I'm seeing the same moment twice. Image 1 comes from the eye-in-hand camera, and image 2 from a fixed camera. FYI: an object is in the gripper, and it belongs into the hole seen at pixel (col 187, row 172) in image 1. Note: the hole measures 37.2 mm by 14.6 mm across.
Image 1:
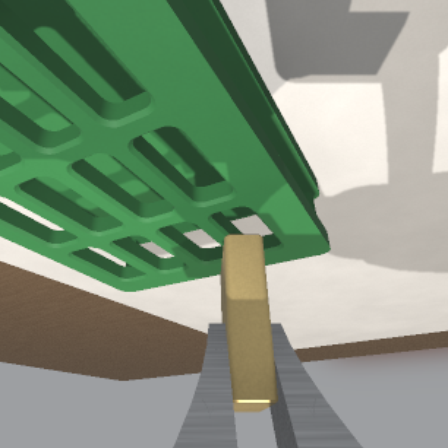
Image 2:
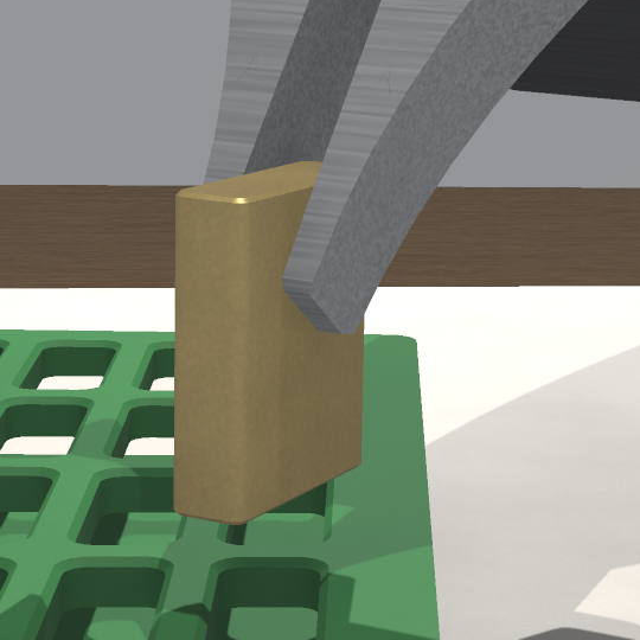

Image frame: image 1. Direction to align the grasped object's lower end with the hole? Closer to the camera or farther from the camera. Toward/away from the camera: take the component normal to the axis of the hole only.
closer

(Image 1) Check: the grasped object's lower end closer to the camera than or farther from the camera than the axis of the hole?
farther

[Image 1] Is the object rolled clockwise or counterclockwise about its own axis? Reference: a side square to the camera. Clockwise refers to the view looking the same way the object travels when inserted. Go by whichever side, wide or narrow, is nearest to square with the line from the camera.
clockwise

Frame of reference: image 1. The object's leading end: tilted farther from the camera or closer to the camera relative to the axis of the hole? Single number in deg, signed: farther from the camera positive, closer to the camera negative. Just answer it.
0

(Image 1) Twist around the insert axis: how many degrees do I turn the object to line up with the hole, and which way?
29°, counterclockwise

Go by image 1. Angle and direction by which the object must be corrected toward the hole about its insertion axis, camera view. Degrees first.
29° counterclockwise
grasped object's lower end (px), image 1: (239, 256)
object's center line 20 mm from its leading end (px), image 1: (242, 316)
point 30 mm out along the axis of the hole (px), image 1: (184, 270)
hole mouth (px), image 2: (278, 504)
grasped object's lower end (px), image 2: (271, 488)
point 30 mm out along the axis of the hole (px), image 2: (281, 318)
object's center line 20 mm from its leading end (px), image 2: (273, 350)
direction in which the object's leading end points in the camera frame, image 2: [-0.04, 0.99, 0.16]
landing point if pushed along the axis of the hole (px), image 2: (270, 578)
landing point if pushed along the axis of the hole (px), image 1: (237, 221)
